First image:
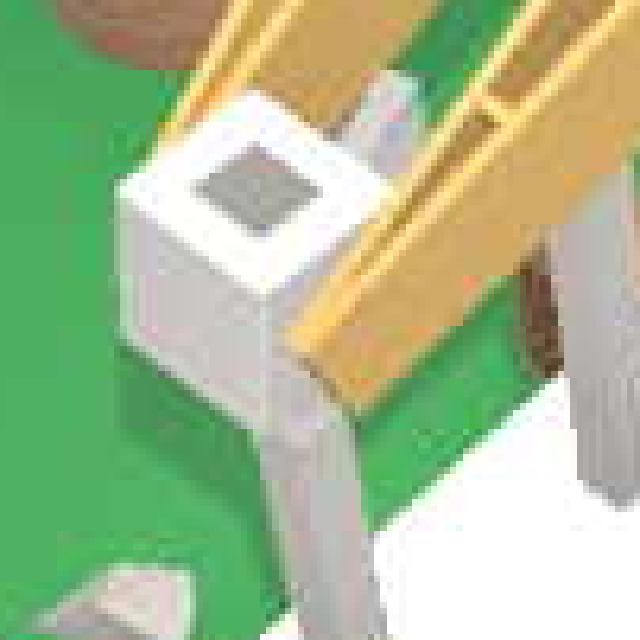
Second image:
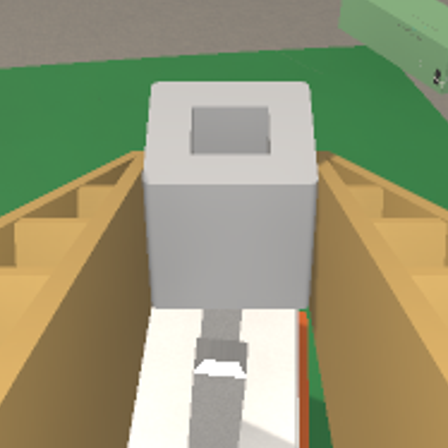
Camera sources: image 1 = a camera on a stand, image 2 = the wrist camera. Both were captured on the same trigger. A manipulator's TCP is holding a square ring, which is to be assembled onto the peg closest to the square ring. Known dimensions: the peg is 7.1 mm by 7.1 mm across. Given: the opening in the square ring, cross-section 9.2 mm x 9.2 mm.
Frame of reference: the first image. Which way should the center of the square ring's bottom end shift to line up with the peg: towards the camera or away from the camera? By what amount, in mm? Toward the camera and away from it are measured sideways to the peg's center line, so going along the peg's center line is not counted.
Away, 1.7 mm

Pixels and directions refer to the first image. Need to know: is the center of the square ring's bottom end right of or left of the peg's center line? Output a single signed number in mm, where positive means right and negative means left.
-2.4

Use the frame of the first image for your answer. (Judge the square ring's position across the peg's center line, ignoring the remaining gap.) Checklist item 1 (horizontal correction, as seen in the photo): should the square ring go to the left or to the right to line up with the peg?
Right

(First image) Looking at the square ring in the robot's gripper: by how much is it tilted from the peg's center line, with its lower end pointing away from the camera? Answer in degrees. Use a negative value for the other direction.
-1

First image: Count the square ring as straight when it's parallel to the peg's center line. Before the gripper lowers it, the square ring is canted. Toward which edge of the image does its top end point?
Right

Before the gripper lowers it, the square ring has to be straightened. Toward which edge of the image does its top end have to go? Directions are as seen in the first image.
Left
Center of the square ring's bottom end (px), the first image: (255, 334)
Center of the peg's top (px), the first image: (294, 402)
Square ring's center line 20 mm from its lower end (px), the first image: (257, 194)
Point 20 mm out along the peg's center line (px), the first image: (268, 277)
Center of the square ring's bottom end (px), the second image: (230, 255)
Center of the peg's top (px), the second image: (221, 350)
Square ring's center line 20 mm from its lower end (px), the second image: (230, 134)
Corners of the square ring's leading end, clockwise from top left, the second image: (158, 205), (301, 205), (309, 310), (151, 310)
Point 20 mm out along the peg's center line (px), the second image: (233, 230)
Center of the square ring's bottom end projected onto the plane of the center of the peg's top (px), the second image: (222, 336)
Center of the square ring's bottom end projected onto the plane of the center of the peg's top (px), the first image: (274, 419)

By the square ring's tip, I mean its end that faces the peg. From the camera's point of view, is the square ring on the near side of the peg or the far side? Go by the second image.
The far side.
